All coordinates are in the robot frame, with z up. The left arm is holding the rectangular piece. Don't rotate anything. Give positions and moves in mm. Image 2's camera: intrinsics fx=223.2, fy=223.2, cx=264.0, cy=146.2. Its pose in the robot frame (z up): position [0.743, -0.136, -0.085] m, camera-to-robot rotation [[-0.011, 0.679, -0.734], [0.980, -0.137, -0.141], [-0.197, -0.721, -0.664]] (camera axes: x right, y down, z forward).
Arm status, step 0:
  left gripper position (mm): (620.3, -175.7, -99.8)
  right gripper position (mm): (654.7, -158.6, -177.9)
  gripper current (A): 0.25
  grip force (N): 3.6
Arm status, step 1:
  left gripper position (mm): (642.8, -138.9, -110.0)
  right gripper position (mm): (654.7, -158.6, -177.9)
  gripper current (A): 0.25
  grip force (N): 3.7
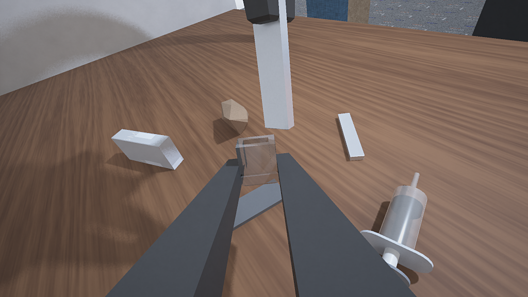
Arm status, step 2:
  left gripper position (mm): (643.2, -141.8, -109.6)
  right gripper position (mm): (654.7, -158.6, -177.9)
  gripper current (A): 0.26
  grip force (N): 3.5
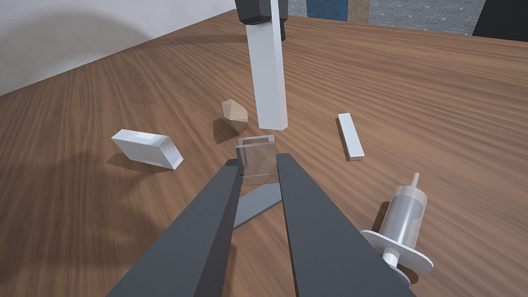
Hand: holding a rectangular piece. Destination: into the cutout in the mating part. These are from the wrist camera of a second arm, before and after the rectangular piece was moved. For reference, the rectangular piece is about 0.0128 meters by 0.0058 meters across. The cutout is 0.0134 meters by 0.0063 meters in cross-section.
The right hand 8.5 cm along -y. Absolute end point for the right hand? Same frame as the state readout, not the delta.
(654.7, -243.6, -177.9)
